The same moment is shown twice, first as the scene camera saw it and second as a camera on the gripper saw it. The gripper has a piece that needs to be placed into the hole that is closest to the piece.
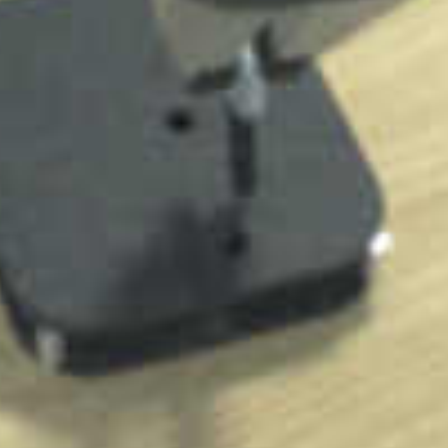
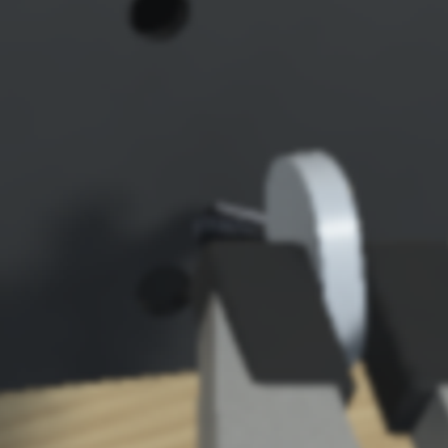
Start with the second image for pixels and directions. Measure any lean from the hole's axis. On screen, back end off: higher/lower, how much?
Higher, 16°
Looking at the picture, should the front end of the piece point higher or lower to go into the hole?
higher
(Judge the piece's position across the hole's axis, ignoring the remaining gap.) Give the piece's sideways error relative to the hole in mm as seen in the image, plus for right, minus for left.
+4.2 mm
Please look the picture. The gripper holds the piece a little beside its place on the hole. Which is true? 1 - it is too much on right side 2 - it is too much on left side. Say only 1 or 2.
1
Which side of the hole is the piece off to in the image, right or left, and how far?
Right, 4.2 mm
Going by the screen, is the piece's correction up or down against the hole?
The correction is down on the screen.
